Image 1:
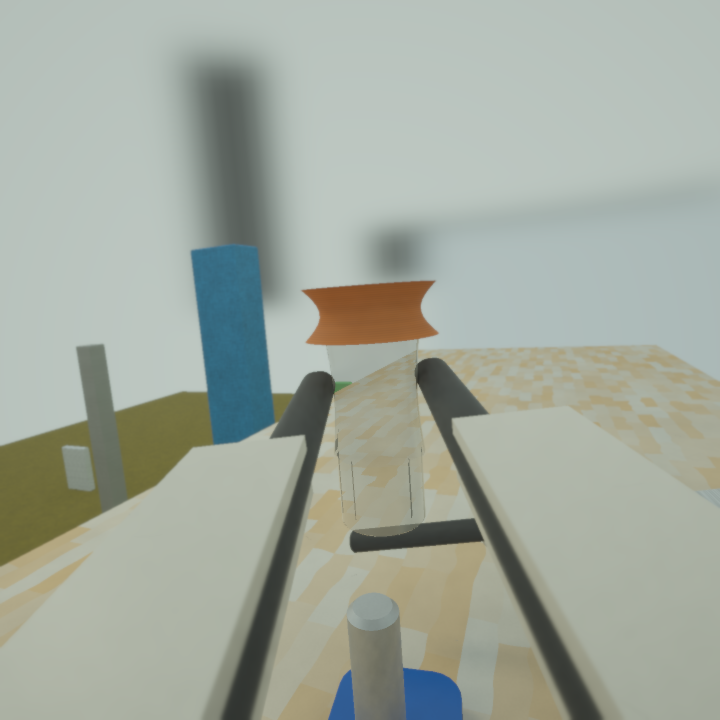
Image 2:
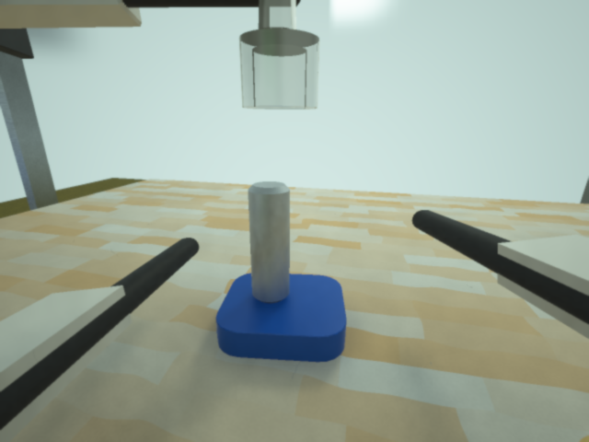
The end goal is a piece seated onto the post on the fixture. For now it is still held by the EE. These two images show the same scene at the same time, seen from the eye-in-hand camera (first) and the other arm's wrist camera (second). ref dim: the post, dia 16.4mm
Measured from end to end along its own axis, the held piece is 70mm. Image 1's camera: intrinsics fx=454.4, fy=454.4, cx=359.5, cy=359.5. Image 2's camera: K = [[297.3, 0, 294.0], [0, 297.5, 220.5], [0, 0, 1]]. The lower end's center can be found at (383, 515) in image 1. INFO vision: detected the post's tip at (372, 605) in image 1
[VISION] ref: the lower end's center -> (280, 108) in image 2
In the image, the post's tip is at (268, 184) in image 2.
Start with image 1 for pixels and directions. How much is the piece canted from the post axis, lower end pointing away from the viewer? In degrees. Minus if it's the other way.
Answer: 0
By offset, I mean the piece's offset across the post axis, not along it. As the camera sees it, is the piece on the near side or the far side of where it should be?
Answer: the far side
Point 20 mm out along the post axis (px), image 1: (368, 545)
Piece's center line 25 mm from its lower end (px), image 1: (378, 437)
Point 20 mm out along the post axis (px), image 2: (267, 130)
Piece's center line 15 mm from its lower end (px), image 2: (279, 59)
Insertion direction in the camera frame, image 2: [-0.01, 0.95, 0.32]
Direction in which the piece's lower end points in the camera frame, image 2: [-0.01, 0.95, 0.32]
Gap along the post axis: 27.5 mm
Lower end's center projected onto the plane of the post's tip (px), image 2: (280, 187)
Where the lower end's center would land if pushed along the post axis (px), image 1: (389, 596)
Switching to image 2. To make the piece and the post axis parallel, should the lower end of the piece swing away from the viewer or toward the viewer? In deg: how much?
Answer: 0°
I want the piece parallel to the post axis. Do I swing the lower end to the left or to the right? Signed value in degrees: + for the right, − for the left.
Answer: 0
